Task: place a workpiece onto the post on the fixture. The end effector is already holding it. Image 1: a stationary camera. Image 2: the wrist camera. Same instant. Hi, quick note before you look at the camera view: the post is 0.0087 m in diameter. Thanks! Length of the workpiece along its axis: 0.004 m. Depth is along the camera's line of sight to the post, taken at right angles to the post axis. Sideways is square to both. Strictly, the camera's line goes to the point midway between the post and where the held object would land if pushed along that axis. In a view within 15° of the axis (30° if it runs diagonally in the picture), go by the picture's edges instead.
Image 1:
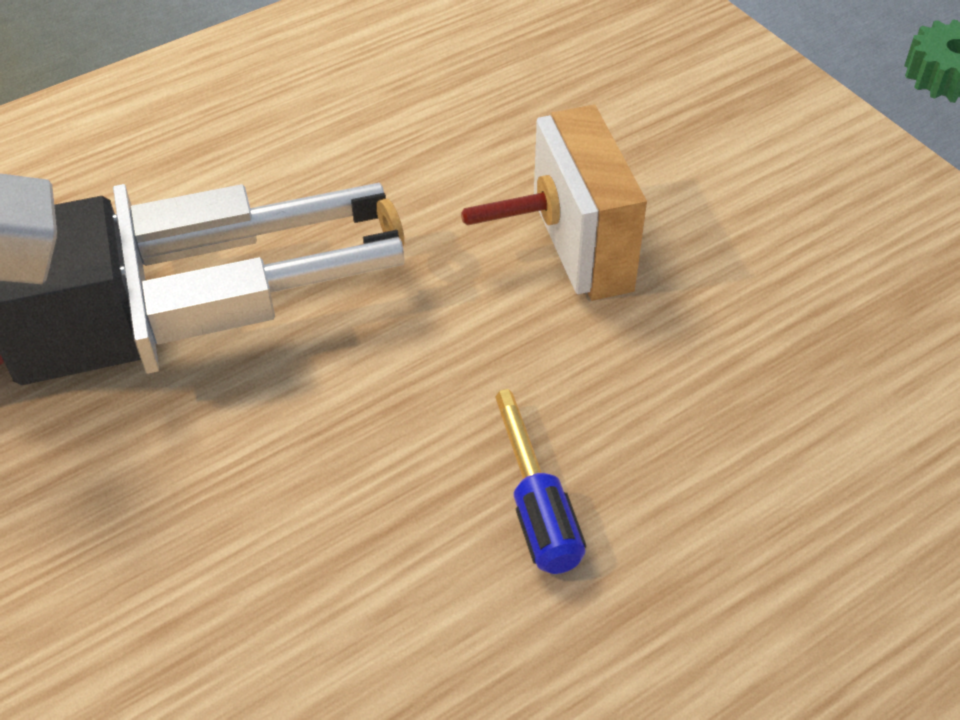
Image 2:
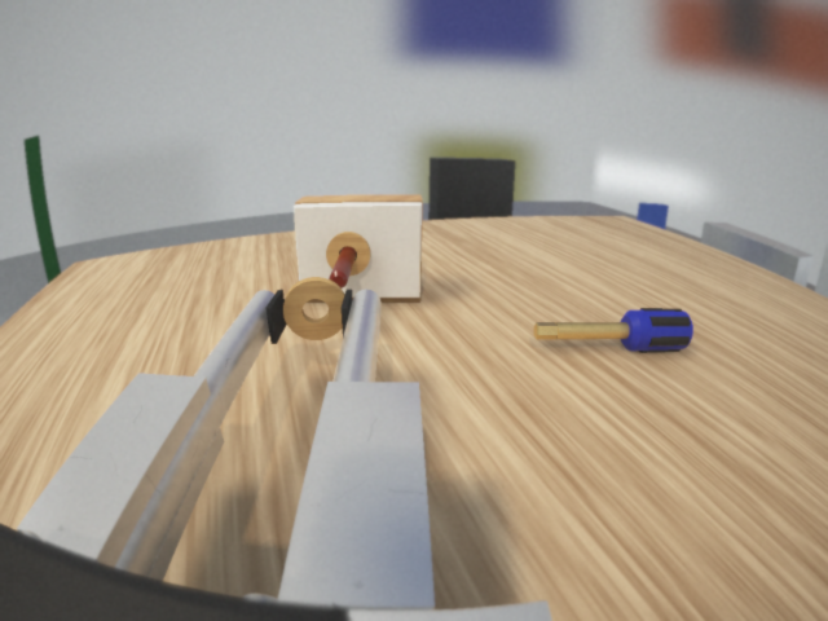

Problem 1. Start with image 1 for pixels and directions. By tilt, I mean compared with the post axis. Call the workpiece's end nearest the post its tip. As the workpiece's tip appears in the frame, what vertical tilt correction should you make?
Tip tilted down
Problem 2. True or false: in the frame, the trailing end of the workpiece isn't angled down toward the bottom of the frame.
False
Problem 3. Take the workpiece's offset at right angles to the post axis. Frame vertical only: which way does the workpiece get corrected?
Toward the bottom
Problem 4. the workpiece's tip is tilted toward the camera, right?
no
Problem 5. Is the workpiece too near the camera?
No
